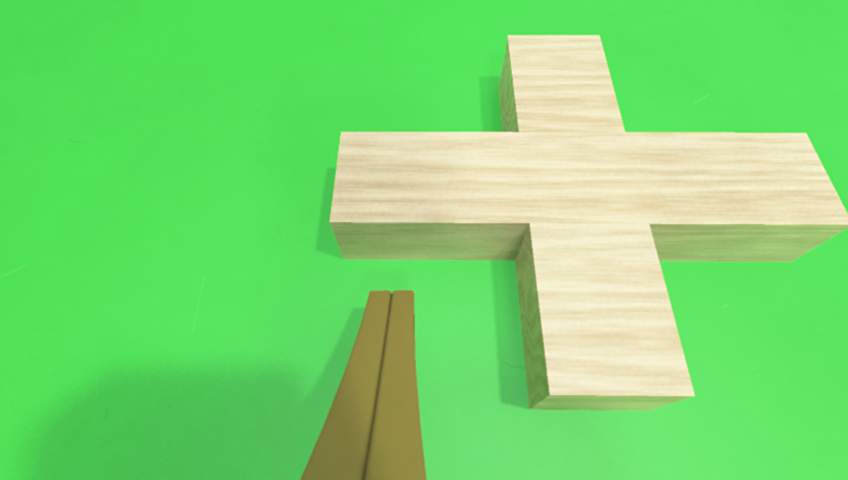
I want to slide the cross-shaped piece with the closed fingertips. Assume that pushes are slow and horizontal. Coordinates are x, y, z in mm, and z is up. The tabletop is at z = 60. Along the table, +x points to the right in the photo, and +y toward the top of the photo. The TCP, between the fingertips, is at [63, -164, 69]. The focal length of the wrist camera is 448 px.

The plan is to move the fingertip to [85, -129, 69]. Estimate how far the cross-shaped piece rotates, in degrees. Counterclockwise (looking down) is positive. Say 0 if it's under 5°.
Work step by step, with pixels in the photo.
The push goes from [393, 316] to [480, 193].
In the photo, it goes mostly up.
The center of mass is at [568, 197].
The push's line passes left of the center of mass.
Pushing up, left of the center of mass, turns it clockwise.
Answer: -15
